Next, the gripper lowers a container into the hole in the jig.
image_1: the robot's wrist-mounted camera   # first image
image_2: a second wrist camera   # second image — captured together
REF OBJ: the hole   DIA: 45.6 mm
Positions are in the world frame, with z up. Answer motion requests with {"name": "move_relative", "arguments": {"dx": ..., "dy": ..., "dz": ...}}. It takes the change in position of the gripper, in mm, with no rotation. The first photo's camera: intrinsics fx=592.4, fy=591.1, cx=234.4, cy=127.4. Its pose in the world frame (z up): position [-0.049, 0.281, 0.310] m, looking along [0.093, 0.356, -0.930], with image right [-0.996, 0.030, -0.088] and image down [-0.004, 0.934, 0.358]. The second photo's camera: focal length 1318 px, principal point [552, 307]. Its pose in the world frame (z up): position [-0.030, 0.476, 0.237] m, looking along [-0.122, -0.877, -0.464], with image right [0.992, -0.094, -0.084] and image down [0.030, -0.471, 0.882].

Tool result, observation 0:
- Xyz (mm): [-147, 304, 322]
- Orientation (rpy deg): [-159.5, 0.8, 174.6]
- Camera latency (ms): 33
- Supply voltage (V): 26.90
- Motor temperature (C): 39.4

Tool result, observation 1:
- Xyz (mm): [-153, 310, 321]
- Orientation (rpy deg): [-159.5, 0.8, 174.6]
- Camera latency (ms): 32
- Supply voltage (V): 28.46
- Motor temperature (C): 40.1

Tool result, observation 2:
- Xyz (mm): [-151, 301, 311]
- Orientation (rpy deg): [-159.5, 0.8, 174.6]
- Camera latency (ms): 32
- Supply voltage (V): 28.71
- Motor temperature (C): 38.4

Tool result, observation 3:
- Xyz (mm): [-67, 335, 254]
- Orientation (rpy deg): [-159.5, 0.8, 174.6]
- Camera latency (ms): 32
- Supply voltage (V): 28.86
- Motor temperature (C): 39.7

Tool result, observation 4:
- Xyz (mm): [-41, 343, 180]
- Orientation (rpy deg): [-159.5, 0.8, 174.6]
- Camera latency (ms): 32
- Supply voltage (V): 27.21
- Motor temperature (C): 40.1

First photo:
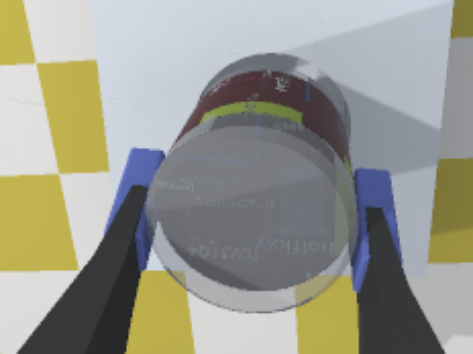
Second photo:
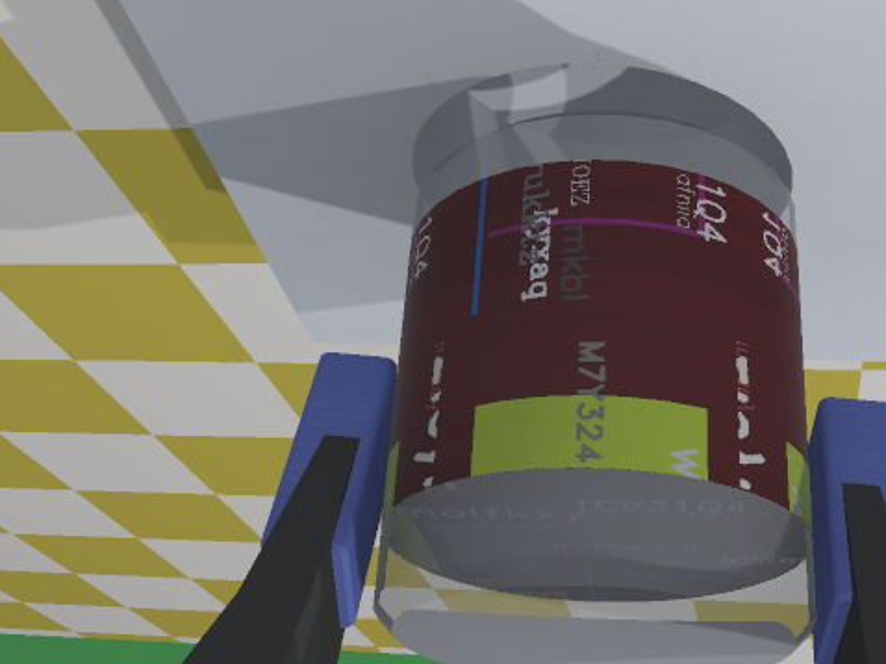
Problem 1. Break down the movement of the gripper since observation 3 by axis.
[26, 8, -74]

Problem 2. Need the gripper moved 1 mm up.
{"name": "move_relative", "arguments": {"dx": 0, "dy": 0, "dz": 1}}

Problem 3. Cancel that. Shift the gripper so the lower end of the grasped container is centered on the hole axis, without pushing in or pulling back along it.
{"name": "move_relative", "arguments": {"dx": -1, "dy": -1, "dz": 0}}
